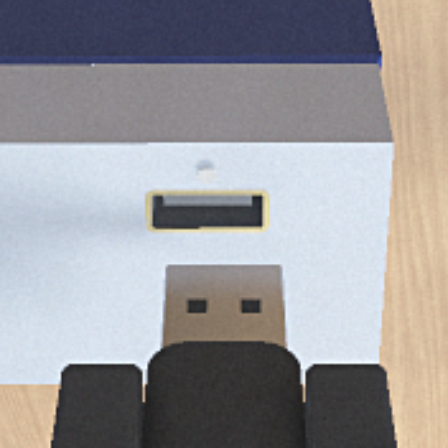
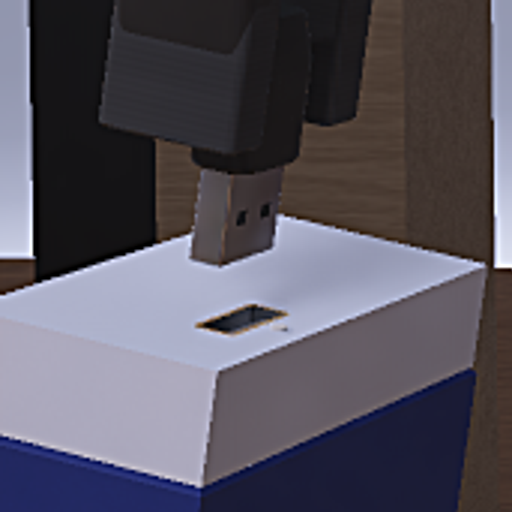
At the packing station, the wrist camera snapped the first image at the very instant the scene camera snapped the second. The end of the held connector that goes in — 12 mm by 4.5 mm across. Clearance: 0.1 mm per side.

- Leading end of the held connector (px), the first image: (223, 280)
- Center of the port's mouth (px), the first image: (207, 211)
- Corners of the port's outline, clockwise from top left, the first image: (150, 194), (263, 194), (263, 227), (152, 228)
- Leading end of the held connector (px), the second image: (231, 255)
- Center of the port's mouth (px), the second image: (242, 319)
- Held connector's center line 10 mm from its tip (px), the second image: (242, 176)
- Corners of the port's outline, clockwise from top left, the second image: (197, 326), (253, 305), (285, 313), (231, 334)
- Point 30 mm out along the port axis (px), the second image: (274, 85)
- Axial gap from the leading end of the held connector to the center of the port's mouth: 8.3 mm
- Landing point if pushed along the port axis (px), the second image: (222, 320)
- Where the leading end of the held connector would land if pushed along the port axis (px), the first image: (223, 223)

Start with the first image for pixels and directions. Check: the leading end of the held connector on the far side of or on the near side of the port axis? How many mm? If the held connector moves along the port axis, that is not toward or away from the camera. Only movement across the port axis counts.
Far side, 1.7 mm

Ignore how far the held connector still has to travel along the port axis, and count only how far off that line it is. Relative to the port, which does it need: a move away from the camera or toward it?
toward

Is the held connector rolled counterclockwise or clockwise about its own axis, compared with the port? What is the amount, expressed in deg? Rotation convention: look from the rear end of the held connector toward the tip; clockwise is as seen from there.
0°

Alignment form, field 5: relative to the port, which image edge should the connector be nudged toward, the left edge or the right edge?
Left edge

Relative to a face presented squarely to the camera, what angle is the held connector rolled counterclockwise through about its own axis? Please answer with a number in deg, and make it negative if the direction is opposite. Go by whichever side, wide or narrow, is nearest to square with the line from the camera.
0
